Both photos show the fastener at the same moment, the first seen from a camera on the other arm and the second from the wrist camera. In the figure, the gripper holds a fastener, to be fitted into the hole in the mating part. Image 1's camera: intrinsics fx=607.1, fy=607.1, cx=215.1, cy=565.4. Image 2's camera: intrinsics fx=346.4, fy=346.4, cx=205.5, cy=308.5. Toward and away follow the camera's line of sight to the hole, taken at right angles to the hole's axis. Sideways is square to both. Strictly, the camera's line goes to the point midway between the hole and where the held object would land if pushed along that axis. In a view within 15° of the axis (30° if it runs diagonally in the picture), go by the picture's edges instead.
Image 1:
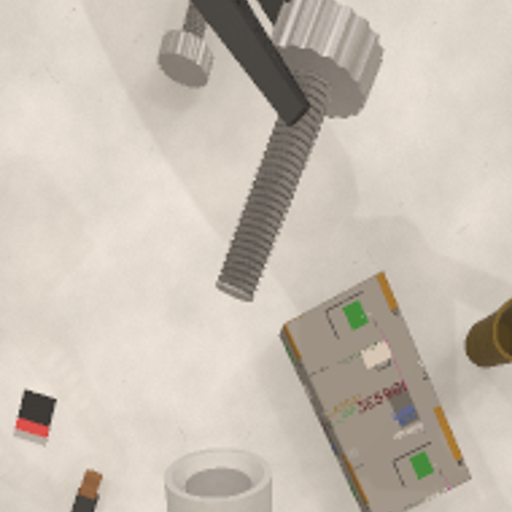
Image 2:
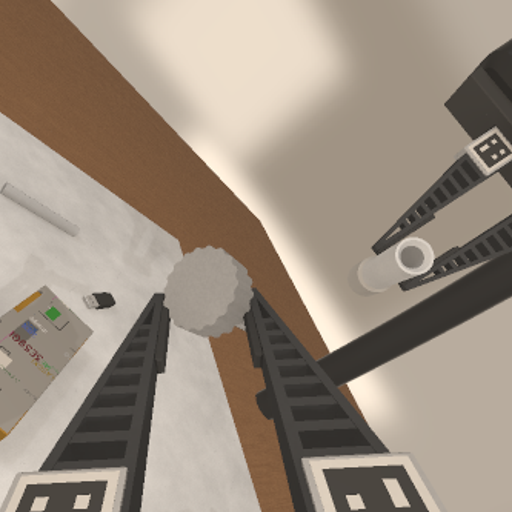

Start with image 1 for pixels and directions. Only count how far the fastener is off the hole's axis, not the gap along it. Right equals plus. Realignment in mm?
-4 mm
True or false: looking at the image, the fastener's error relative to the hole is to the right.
True
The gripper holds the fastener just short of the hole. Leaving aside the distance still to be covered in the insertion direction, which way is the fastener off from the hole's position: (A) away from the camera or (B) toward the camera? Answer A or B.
A
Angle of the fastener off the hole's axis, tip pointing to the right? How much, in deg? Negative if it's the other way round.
-25
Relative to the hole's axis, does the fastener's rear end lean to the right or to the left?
Right
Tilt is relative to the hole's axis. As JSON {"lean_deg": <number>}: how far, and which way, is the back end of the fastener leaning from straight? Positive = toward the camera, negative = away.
{"lean_deg": -23}
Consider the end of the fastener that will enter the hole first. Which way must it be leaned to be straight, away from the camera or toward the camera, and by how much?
Away from the camera, 23°
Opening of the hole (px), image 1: [217, 473]
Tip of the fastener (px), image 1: [233, 293]
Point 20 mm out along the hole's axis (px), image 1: [209, 339]
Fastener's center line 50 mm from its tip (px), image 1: [322, 60]
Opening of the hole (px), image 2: [414, 255]
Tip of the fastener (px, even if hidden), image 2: [274, 332]
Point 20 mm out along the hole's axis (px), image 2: [446, 240]
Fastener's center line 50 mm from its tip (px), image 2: [206, 292]
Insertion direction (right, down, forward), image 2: [0.01, 0.13, 0.99]
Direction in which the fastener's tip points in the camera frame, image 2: [0.53, 0.27, 0.80]
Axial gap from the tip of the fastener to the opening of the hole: 8 mm
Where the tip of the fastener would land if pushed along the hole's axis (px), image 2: [270, 333]
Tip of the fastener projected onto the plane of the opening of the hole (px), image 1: [234, 329]
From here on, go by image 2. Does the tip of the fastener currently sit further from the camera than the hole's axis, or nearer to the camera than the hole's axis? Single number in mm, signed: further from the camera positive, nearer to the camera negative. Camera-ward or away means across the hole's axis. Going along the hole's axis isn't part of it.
-70
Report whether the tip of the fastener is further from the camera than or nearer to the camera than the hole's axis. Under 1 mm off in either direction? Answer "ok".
Nearer
